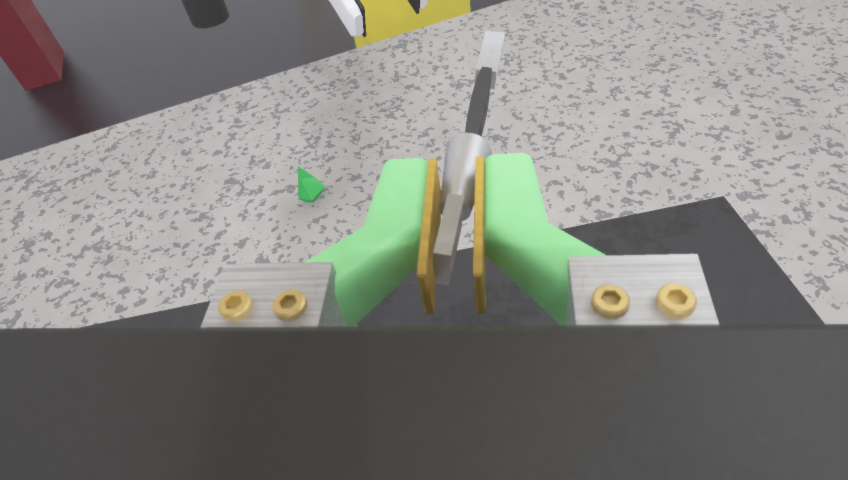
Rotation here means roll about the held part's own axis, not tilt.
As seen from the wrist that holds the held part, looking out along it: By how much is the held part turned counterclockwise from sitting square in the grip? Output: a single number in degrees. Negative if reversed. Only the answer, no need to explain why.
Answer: -8

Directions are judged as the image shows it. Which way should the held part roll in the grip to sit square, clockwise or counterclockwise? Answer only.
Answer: counterclockwise
